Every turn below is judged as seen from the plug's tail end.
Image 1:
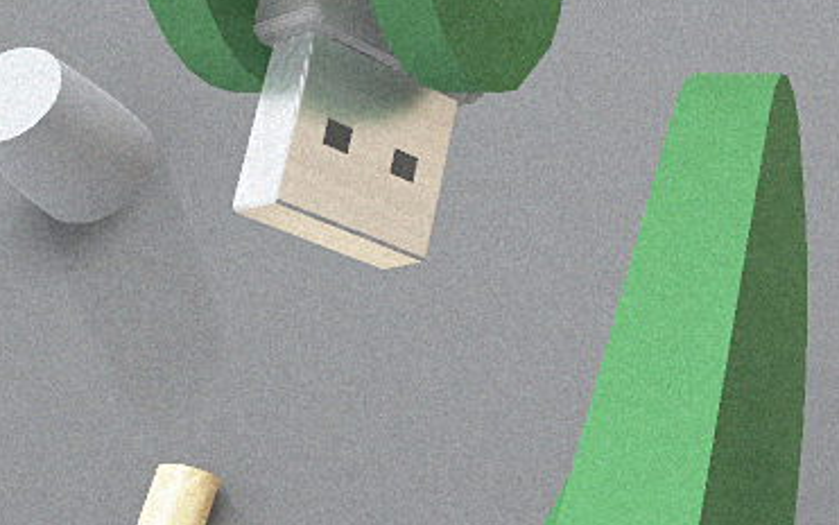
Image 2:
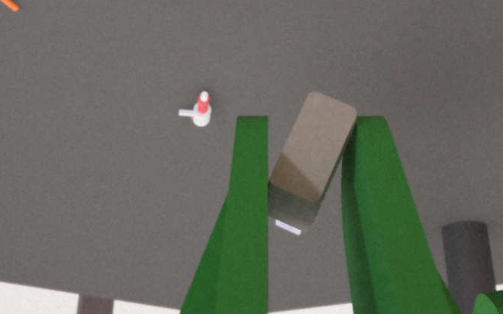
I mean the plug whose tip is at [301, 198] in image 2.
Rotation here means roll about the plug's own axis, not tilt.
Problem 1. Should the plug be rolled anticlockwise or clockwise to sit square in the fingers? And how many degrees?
24° anticlockwise
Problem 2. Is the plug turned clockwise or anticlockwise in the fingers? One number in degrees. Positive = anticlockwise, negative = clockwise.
-24
